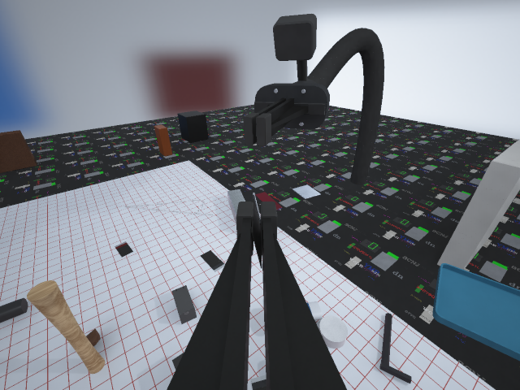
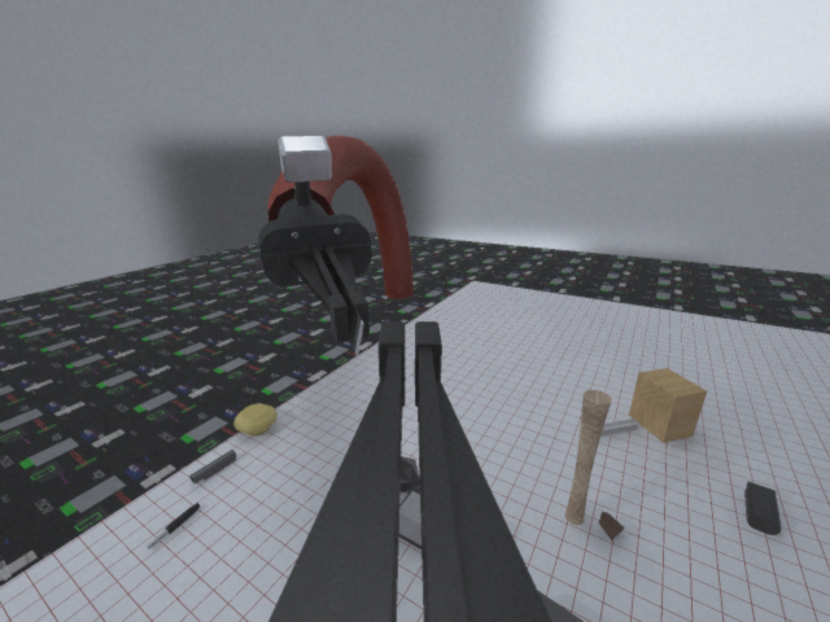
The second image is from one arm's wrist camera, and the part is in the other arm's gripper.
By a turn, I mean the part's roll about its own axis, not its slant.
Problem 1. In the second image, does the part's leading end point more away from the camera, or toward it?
Toward

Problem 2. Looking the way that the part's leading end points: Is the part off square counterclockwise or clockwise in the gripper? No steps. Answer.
Counterclockwise
